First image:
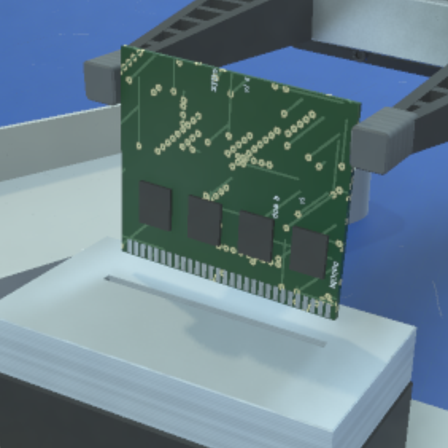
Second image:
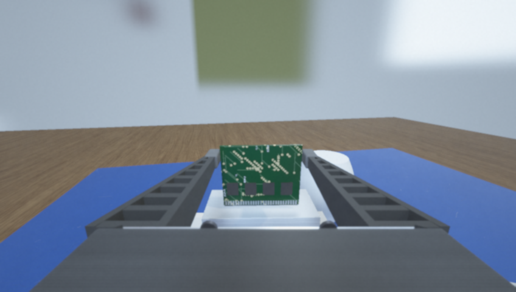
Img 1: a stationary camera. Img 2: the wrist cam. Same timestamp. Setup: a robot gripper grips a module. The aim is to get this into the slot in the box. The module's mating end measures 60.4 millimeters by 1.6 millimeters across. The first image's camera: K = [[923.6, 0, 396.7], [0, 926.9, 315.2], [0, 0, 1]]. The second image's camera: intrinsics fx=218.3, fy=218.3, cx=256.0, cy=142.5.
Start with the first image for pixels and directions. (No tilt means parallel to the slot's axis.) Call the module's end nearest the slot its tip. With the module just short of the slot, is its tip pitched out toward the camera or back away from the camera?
Out toward the camera
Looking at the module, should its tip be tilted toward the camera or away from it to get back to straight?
away
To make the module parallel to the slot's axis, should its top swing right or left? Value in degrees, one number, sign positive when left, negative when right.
+3
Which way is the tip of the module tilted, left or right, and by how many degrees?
Left, 3 degrees
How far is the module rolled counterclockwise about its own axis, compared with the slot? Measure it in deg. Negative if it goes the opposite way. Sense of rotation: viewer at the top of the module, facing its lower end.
-1
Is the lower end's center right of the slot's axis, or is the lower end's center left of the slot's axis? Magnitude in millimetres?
Right, 3.5 mm
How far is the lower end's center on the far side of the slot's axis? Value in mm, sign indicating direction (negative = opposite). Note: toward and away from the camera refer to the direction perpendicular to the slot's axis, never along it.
+5.0
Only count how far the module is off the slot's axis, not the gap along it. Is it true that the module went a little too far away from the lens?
Yes
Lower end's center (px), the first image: x=225, y=284
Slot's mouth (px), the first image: x=211, y=309
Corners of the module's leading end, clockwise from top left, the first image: x=125, y=252, x=129, y=250, x=334, y=317, x=330, y=320
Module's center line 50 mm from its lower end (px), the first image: x=235, y=77
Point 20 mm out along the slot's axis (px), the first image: x=209, y=234
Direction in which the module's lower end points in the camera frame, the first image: [-0.13, 0.88, 0.45]
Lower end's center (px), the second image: x=261, y=204
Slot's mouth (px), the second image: x=261, y=204
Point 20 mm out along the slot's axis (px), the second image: x=261, y=183
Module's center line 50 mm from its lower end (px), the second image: x=261, y=146
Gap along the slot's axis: 4.1 mm
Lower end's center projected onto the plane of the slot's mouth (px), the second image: x=261, y=208
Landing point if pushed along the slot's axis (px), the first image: x=225, y=298
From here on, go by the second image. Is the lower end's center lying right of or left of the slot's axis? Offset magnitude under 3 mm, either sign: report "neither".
neither
